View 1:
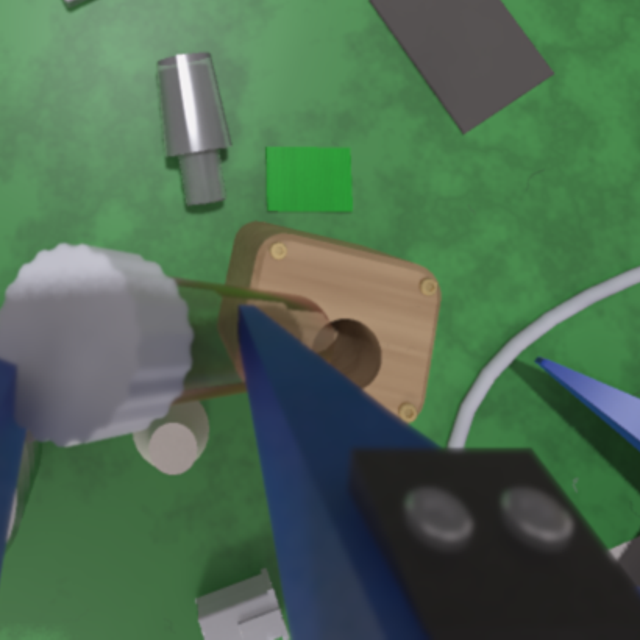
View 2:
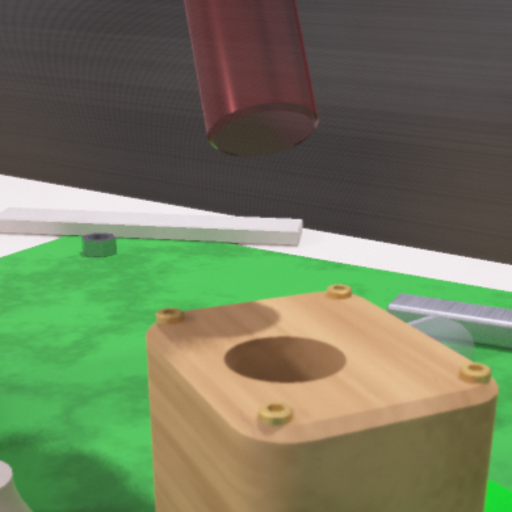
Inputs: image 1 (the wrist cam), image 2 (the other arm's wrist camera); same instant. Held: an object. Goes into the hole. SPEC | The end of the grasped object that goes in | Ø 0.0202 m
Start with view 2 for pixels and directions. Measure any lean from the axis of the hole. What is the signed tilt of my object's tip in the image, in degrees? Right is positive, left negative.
10°
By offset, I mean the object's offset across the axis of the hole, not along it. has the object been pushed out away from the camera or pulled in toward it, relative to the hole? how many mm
pushed out away from the camera, 26 mm
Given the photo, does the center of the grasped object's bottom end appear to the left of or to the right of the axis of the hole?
Left
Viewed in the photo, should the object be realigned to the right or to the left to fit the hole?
Right
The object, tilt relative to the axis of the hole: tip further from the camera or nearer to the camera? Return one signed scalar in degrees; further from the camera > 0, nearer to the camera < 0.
-34
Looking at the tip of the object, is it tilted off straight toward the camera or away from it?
Toward
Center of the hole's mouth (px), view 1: [346, 355]
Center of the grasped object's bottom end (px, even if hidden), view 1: [294, 337]
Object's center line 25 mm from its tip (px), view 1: [254, 337]
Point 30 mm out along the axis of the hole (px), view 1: [385, 390]
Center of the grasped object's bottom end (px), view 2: [264, 134]
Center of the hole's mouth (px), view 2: [285, 358]
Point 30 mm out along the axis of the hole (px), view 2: [287, 179]
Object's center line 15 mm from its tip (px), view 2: [250, 58]
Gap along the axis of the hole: 33 mm
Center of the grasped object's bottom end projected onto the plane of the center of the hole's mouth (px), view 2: [263, 307]
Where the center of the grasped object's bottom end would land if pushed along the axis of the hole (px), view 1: [268, 308]
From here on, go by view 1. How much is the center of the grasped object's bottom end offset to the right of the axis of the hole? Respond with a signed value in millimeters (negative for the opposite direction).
-23
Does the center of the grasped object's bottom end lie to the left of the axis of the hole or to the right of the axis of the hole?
Left
